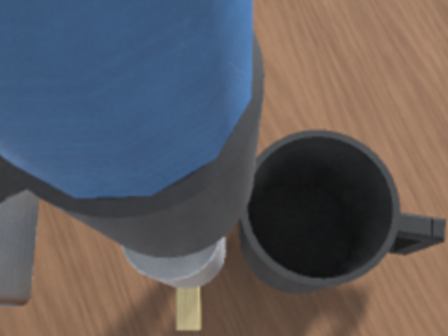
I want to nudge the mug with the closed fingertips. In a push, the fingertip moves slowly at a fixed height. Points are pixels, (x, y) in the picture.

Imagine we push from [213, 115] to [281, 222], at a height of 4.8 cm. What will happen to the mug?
It slides, and turns counterclockwise by about 35° (seen from above).
